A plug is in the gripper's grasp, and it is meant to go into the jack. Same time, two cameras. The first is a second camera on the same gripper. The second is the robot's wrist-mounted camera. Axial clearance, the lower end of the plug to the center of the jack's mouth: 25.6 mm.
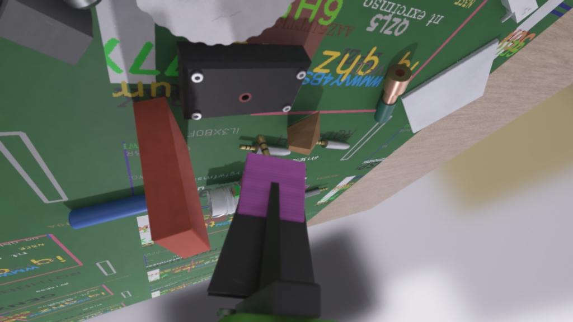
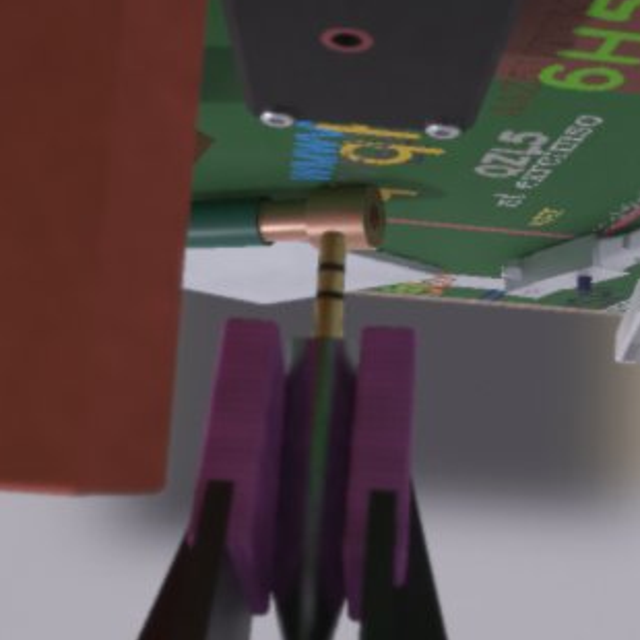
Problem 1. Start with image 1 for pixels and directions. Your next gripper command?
It's lined up and straight, so slide it straight in.
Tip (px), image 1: (260,136)
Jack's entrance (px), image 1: (245,97)
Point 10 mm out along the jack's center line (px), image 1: (250,112)
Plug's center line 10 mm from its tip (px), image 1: (266,154)
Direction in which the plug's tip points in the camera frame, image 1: [-0.34, -0.85, 0.41]
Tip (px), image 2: (334,232)
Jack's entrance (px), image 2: (346,40)
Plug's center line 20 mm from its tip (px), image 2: (323,391)
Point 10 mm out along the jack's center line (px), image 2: (341,114)
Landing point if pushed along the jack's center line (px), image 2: (346,40)
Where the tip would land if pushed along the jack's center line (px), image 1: (245,97)
